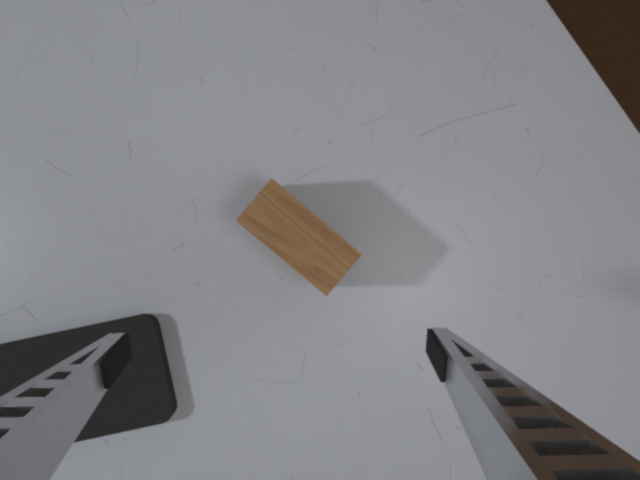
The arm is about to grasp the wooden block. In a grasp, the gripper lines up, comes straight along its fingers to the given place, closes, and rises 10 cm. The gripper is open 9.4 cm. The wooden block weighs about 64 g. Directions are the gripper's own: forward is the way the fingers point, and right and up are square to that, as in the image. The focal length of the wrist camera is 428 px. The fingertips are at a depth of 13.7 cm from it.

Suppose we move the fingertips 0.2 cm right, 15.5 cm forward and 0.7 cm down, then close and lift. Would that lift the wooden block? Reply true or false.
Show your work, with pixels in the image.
Open fingertips: (227, 234) and (367, 232)
Their height above the table: 1.3 cm
Way in: clear.
The fingers overlap it by 3.6 cm from their tips.
Width at the pads: 6.6 cm
Once gripped, the pads press on it about 15° from head-on.
Weight: about 64 g
Center of mass: (300, 236)
The pads can hold that.
Answer: true
